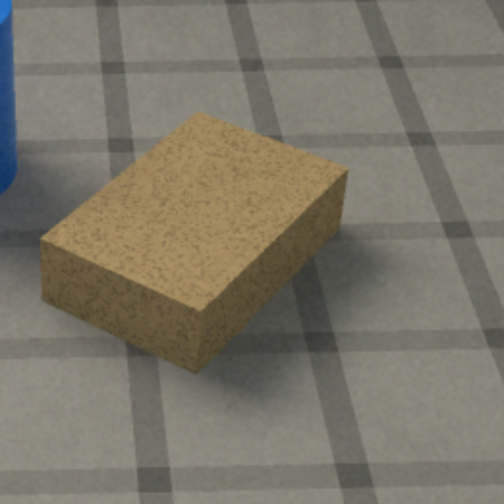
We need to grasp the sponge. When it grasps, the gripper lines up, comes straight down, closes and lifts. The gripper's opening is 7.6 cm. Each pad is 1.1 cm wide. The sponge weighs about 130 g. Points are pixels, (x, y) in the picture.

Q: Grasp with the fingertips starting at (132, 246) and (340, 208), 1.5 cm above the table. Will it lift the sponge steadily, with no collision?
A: No
